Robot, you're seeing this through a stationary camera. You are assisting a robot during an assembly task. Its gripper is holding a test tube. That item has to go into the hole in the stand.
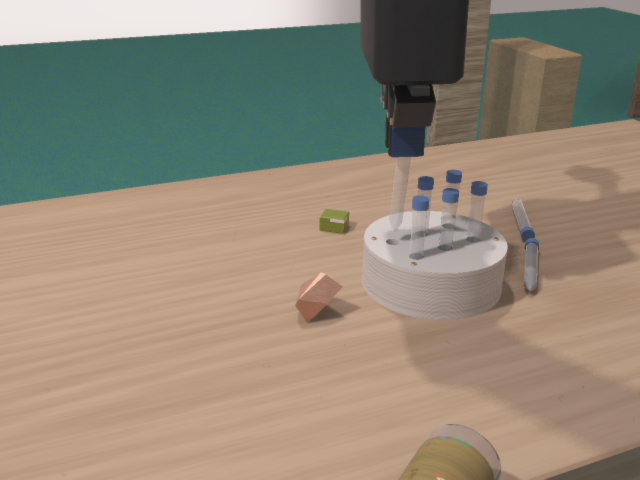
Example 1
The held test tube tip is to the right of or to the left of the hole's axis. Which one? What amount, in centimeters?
0.06 cm right
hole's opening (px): [392, 241]
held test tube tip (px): [394, 231]
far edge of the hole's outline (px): [393, 238]
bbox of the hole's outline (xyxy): [385, 238, 400, 245]
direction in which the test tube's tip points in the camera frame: [-0.08, 0.91, 0.42]
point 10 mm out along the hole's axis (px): [393, 230]
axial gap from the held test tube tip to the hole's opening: 0.91 cm
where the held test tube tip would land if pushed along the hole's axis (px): [393, 241]
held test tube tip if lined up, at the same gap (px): [393, 231]
